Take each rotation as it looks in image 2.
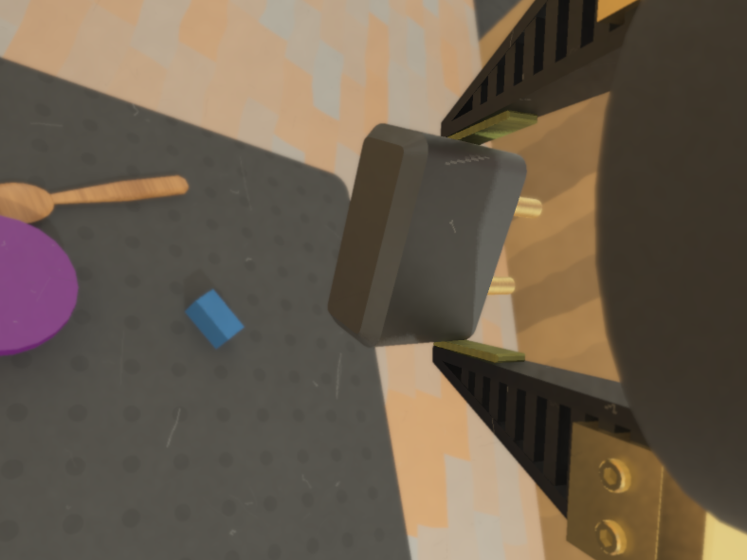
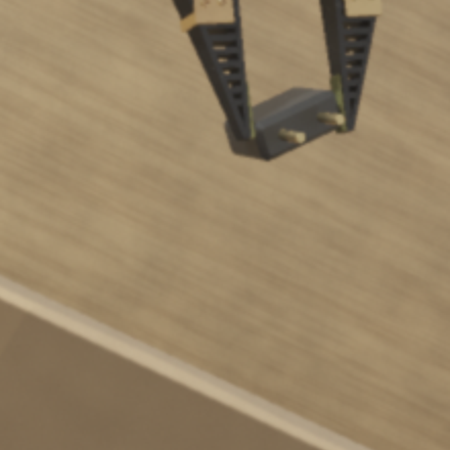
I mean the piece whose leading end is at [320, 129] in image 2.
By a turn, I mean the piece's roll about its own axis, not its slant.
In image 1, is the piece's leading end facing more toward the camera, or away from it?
away
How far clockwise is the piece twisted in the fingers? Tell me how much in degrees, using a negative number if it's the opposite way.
-19.4
